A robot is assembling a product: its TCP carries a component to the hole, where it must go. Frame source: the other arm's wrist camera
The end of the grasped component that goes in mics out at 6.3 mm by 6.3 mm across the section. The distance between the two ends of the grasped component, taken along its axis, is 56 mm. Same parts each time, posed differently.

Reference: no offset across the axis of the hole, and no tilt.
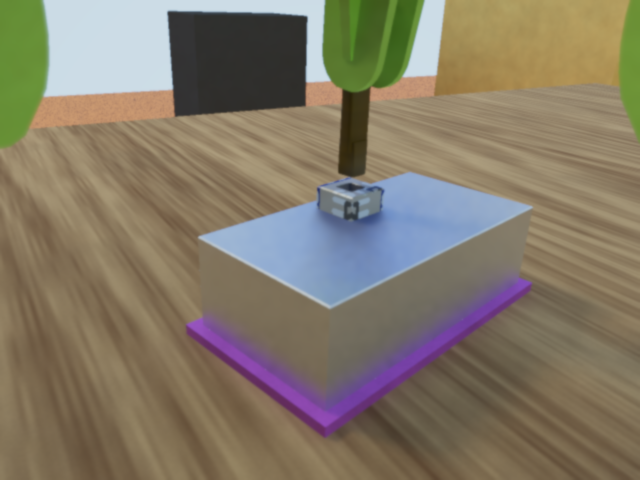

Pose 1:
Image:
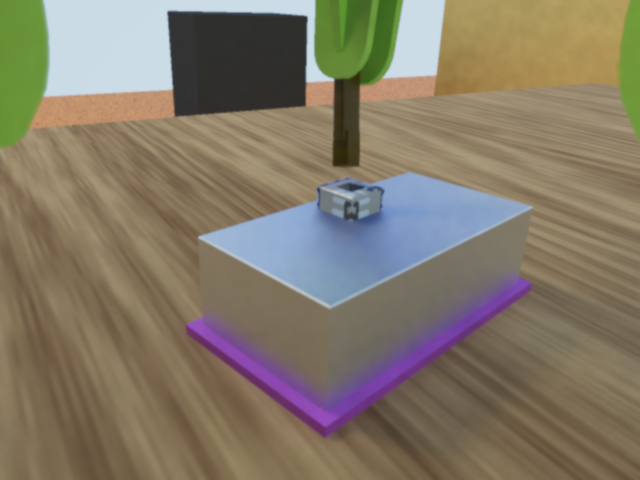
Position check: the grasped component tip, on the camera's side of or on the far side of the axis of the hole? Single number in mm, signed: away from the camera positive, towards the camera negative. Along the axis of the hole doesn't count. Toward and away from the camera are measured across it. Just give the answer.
3.1

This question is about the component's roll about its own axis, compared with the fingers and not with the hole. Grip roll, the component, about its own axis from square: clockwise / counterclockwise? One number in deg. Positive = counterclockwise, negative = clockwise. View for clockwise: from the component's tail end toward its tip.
0
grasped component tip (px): (346, 166)
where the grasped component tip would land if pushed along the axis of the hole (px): (345, 183)

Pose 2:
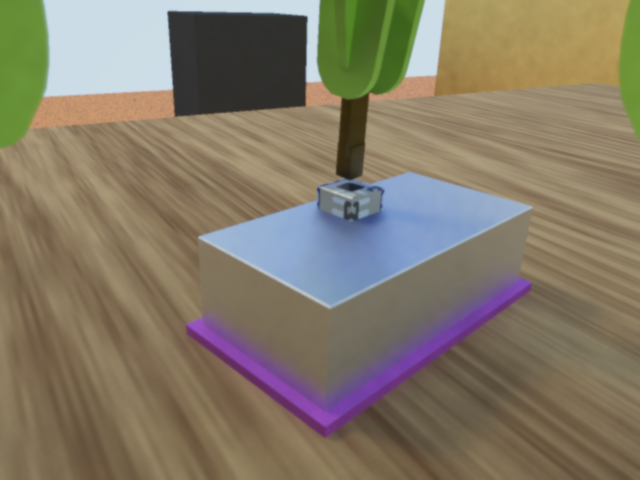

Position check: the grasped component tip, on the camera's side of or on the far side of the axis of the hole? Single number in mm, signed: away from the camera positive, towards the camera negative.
3.4

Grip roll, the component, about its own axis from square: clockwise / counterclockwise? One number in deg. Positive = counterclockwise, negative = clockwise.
0
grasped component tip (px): (349, 175)
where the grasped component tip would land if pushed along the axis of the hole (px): (348, 183)

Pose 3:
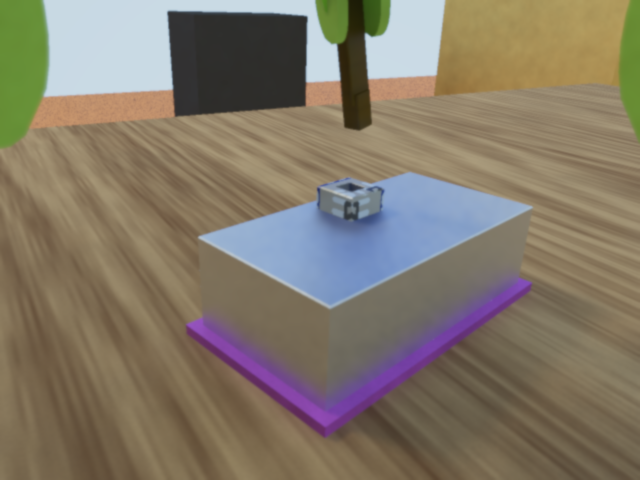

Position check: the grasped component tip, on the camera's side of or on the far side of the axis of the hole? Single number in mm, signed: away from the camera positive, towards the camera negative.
3.1

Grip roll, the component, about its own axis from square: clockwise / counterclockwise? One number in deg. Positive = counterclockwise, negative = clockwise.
31
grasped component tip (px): (358, 126)
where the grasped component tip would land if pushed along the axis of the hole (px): (354, 183)

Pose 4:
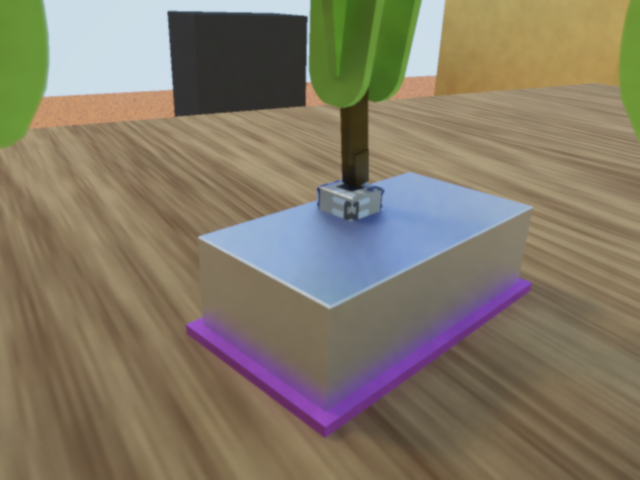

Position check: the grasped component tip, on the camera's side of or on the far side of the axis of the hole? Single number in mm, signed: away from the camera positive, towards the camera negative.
3.1

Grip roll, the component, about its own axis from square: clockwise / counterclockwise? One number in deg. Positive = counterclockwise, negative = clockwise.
0
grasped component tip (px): (355, 181)
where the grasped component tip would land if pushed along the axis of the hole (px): (355, 184)

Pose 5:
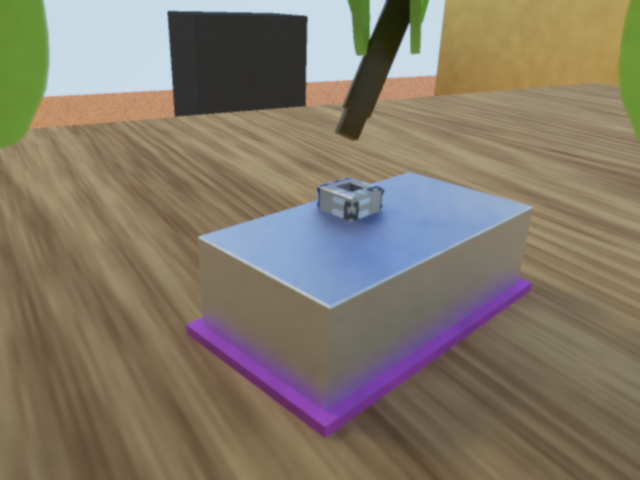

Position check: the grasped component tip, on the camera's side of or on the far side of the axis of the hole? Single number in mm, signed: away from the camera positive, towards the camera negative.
-2.1

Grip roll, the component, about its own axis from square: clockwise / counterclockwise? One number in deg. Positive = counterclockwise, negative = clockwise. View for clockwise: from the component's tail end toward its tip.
26
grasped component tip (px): (346, 136)
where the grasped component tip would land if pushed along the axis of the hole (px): (343, 188)

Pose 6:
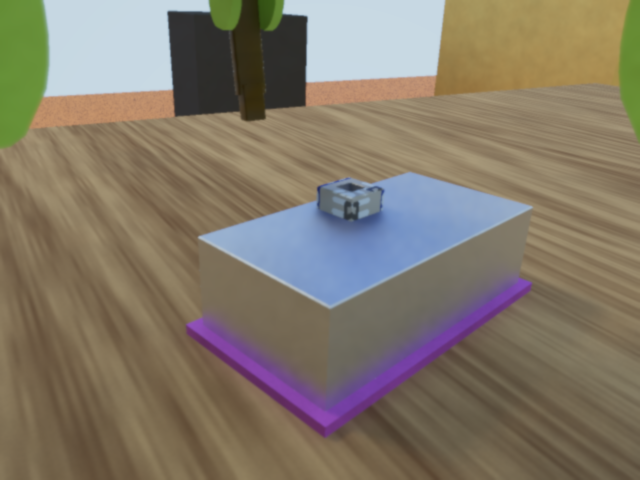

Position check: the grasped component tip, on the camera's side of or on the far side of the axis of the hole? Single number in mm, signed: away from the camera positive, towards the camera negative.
6.3
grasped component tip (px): (253, 119)
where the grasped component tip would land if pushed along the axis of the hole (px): (254, 178)

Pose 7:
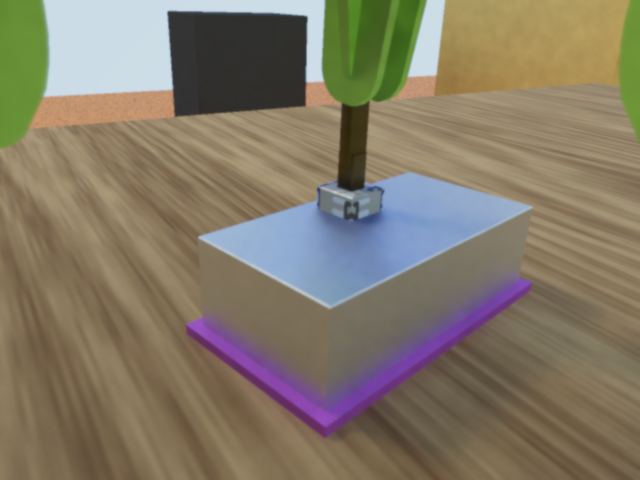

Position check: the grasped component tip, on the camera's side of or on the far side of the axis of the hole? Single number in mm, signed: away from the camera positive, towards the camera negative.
0.0

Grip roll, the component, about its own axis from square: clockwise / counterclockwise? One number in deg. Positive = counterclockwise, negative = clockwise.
0
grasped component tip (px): (350, 185)
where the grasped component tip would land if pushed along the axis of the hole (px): (350, 186)
